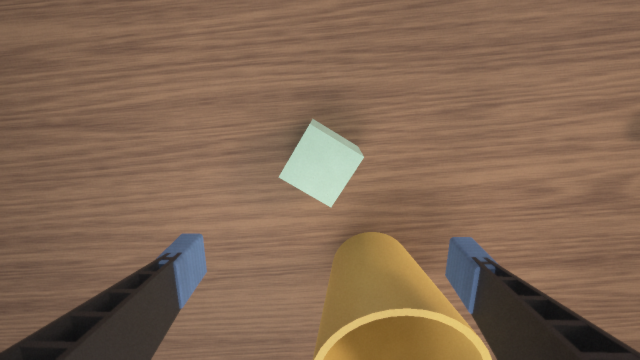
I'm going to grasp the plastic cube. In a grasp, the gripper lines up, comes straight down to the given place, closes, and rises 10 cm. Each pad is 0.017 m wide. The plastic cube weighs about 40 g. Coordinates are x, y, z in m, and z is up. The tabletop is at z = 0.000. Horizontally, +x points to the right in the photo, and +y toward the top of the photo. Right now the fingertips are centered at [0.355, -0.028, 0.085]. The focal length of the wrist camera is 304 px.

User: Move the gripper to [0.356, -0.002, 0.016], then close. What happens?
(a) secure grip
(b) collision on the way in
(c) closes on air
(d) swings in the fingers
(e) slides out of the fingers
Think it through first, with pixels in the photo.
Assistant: Open fingertips: [245, 162] and [412, 163]
Their height above the table: 0.016 m
Way in: clear.
The fingers overlap it by 0.020 m from their tips.
Width at the pads: 0.048 m
Once gripped, the pads press on it about 5° from head-on.
Weight: about 40 g
Center of mass: [321, 160], 0.003 m horizontally from the middle of where it's gripped
The pads can hold that.
Answer: a
